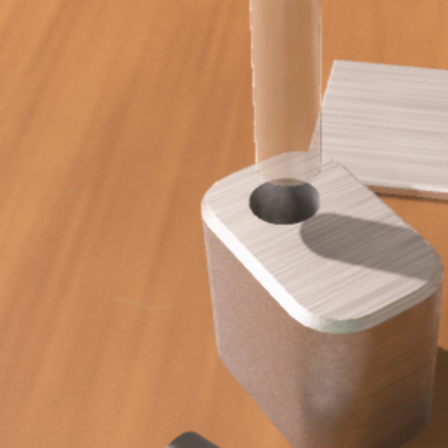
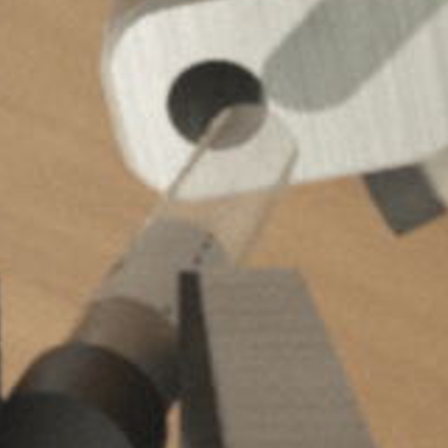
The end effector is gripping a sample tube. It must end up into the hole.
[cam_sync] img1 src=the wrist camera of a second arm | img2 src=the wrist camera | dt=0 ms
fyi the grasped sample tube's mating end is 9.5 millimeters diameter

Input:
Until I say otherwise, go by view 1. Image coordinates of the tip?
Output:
(289, 173)
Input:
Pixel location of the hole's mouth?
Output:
(285, 201)
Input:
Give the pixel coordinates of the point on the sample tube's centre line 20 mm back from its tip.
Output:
(286, 39)
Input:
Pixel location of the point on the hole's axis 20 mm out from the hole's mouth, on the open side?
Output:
(279, 92)
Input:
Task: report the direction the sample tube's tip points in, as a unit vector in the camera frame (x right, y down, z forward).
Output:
[-0.03, 0.88, 0.48]
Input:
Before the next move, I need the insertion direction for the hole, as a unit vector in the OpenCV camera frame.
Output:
[-0.03, 0.72, 0.69]
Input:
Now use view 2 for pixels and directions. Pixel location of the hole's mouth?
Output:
(216, 105)
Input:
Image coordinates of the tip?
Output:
(253, 145)
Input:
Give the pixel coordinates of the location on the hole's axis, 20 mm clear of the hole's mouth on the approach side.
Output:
(217, 199)
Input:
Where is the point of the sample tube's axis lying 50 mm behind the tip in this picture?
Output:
(103, 396)
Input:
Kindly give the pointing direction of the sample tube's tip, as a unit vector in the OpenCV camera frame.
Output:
[0.34, -0.21, 0.92]
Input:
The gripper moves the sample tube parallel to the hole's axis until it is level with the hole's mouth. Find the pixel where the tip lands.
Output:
(251, 109)
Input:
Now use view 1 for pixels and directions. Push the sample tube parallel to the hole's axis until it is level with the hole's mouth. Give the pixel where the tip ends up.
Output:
(291, 216)
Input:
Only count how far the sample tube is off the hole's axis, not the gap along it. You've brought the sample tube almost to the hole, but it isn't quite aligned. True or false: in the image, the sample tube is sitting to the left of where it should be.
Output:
False
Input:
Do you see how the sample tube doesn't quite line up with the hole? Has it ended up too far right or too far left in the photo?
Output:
It's ended up too far right.
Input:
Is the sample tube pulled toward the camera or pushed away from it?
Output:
pulled
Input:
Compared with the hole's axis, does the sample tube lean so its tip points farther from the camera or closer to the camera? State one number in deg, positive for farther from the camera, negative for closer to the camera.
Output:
-15
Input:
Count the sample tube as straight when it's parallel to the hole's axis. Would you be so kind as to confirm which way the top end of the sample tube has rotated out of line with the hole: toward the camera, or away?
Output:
Away
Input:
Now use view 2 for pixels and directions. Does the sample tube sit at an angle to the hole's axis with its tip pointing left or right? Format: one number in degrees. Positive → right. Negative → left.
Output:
14
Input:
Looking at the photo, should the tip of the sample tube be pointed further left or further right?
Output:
It should be pointed further left.
